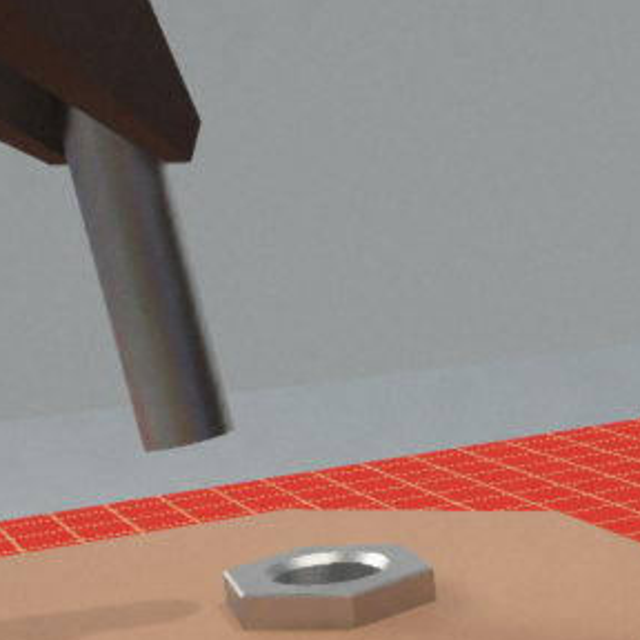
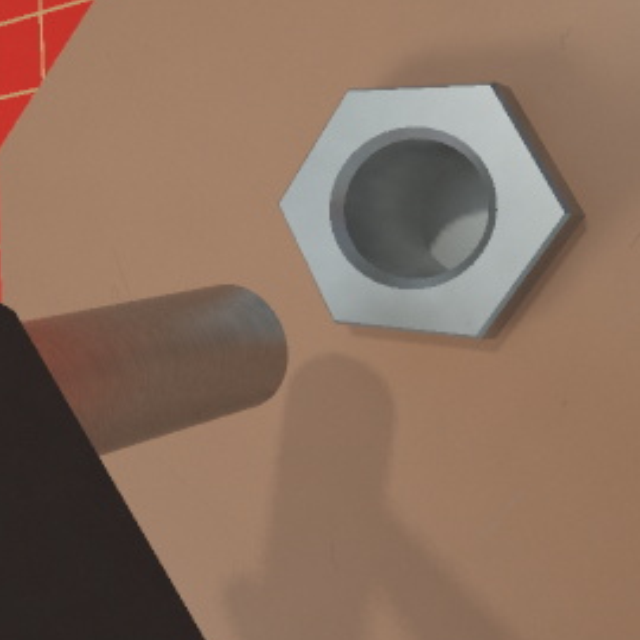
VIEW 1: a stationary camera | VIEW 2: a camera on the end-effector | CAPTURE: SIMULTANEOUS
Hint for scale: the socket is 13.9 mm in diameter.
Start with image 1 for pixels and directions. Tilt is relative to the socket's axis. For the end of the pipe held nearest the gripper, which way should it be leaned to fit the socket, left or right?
right
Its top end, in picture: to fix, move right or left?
right
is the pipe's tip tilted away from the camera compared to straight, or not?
no
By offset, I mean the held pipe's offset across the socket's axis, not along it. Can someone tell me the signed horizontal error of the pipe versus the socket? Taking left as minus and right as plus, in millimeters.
-15.3 mm
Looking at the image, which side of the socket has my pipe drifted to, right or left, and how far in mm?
Left, 15.3 mm
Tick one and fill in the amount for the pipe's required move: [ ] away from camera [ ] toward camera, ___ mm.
Toward camera, 6.4 mm
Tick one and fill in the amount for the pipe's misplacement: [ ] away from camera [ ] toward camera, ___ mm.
Away from camera, 6.4 mm
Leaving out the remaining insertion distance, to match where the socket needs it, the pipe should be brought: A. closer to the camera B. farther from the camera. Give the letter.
A
